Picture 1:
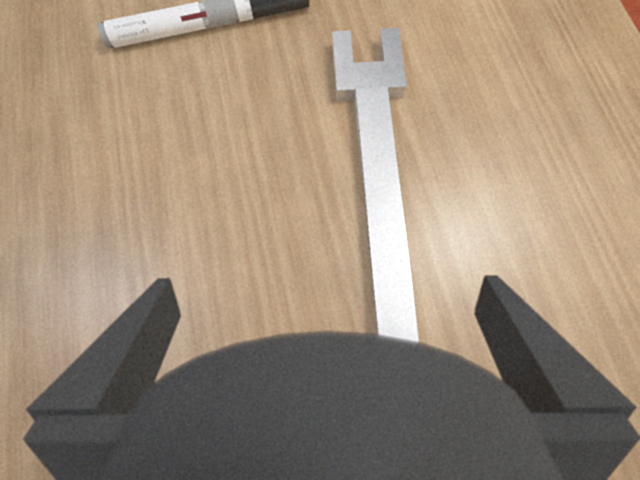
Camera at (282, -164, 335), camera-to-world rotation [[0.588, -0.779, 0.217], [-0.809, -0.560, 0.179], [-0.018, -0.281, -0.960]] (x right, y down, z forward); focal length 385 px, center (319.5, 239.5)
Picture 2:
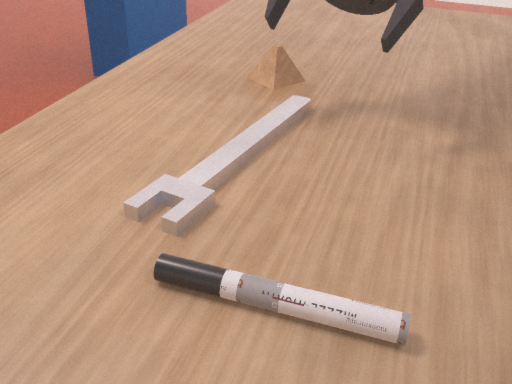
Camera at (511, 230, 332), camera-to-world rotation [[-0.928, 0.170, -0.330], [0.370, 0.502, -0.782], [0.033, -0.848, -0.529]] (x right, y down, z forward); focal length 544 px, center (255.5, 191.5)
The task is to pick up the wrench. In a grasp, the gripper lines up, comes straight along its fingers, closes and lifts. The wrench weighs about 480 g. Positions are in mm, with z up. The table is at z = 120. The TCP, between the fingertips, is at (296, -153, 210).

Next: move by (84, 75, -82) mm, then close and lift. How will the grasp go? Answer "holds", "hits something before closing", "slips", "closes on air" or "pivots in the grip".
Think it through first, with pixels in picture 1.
Open fingertips: (227, 133) and (387, 130)
Their height above the table: 8 mm
Way in: a finger hits the wrench at (395, 153).
Answer: hits something before closing

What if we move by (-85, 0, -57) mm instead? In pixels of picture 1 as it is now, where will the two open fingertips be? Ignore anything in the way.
(93, 478) and (325, 478)

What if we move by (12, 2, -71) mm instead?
(241, 294) and (433, 292)

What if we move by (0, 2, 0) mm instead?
(172, 293) and (474, 291)

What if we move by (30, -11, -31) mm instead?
(271, 264) and (509, 261)
